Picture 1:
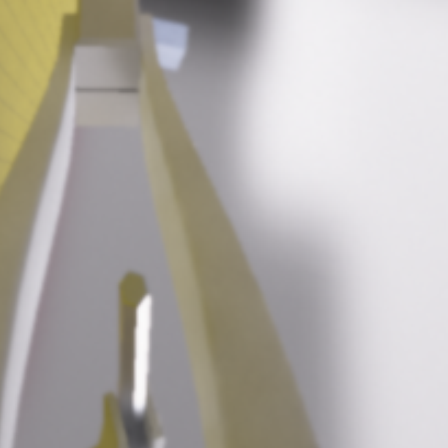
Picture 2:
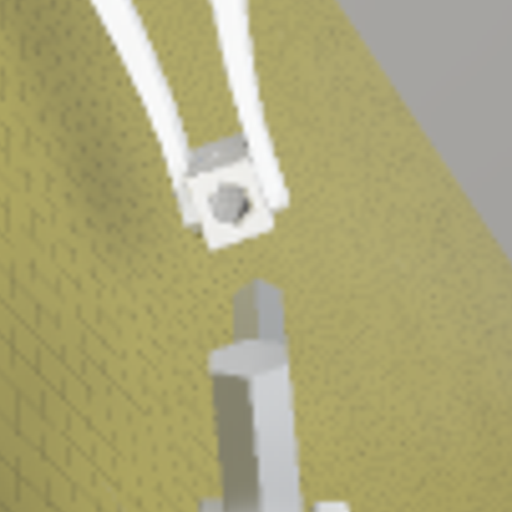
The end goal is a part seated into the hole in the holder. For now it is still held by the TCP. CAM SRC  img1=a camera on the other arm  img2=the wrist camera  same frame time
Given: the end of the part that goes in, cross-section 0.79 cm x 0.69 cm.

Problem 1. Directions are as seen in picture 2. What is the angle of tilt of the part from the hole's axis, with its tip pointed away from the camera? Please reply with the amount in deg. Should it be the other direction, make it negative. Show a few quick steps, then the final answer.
Tip at (258, 303)
50 mm back along its center line: (267, 490)
If it were straight, that would be at (254, 471)
The difference has a component of 18.6 px farther from the camera
At about 9.16 px/mm, that's 18.6 / 9.16 = 2.0 mm
Its tail end leans asin(2.0 / 50) = 2° that way, so its tip points closer to the camera
Answer: -2
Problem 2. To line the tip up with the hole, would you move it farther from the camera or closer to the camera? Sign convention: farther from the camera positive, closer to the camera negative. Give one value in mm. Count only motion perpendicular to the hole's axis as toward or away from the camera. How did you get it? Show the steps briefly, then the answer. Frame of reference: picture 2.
Picture 2: tip at (258, 303), hole at (228, 205)
Picture 1: tip at (133, 288), hole at (106, 94)
Let g be the gap along the axis, d the offset away from picture 2's camera, and s the offset to the right in picture 2
s ≈ 5.7 mm
In picture 2 it looks 13.1 mm out along the axis: 0.28 g + 0.96 d - 0.03 s = 13.1
In picture 1 it looks 41.1 mm out along the axis: 0.59 g - 0.74 d - 0.32 s = 41.1
Solving: g = 66.0 mm, d = -5.4 mm
Answer: 5.4
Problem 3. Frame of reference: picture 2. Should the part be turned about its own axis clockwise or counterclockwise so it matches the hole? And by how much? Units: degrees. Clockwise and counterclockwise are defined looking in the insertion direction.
Counterclockwise, 14 degrees
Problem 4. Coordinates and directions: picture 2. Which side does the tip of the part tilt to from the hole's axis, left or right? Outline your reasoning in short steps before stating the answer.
Tip at (258, 303)
50 mm back along its center line: (267, 490)
If it were straight, that would be at (254, 471)
The difference has a component of 14.2 px right
At about 9.27 px/mm, that's 14.2 / 9.27 = 1.5 mm
Its tail end leans asin(1.5 / 50) = 2° that way, so its tip points left
Answer: Left
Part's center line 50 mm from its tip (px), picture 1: (131, 378)
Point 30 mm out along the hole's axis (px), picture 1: (105, 182)
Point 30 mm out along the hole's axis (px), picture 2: (224, 258)
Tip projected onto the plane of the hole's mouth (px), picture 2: (260, 177)
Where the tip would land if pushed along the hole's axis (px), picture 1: (141, 108)
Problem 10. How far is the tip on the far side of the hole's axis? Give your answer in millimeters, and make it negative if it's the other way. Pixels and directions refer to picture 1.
-2.7
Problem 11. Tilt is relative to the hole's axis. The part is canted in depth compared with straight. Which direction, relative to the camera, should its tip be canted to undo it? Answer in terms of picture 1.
Away from the camera
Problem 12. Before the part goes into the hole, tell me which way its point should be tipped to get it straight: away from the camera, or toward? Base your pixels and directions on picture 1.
Away
